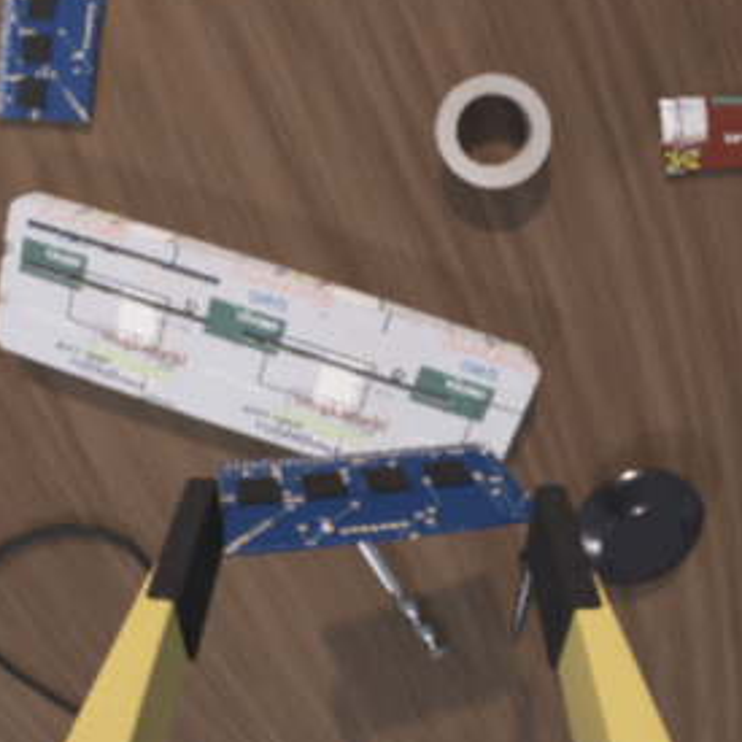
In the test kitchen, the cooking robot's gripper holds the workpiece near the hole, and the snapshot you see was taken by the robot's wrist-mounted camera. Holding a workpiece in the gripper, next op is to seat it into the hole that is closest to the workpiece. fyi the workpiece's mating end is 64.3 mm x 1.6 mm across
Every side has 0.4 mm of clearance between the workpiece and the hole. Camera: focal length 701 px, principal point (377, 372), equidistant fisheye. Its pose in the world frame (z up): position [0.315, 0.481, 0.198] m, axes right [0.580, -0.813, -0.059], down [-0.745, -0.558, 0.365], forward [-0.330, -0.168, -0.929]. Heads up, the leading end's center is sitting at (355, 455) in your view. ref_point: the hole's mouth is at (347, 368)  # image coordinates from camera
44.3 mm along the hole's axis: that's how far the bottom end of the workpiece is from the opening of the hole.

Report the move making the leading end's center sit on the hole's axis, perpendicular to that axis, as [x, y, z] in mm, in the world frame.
[0.1, 7.8, 0.0]
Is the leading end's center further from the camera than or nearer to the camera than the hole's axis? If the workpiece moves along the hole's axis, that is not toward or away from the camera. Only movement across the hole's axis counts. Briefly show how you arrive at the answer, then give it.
Leading end at (355, 455), hole at (347, 368)
Gap along the axis ≈ 44.3 mm
Pushed straight in, it lands at (368, 384)
Its miss has a component of 10.0 px further from the camera
Scale that way ≈ 3.15 px/mm
Offset = 10.0 / 3.15 = 3.2 mm
Answer: Further
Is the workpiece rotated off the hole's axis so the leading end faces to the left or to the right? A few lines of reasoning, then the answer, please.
Leading end at (355, 455)
30 mm back along its center line: (386, 523)
If it were straight, that would be at (342, 526)
The difference has a component of 41.7 px to the right
At about 5.0 px/mm, that's 41.7 / 5.0 = 8.3 mm
Its back end leans asin(8.3 / 30) = 16° that way, so its leading end points to the left
Answer: Left
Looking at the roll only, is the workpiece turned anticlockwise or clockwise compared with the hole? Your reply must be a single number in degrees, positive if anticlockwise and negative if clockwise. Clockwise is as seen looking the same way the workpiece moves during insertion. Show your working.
Across its leading end, its midline runs from (224, 465) to (478, 443)
Matched to the hole, that would run from (227, 430) to (470, 476)
So it's rolled about 17° anticlockwise
Answer: 17
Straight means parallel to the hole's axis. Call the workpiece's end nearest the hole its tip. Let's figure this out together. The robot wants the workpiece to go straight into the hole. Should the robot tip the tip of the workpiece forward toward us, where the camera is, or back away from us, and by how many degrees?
Forward toward us, 4 degrees.
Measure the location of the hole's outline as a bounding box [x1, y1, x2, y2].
[242, 331, 452, 406]
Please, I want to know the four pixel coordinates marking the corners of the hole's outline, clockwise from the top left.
(244, 331), (452, 399), (449, 406), (242, 338)
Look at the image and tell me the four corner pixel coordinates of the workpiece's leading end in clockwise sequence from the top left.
(224, 462), (478, 441), (478, 446), (224, 468)
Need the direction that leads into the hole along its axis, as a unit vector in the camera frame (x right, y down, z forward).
[0.06, -0.37, 0.93]
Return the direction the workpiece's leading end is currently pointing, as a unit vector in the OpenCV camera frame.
[-0.23, -0.35, 0.91]
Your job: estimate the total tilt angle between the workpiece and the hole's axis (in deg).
17°
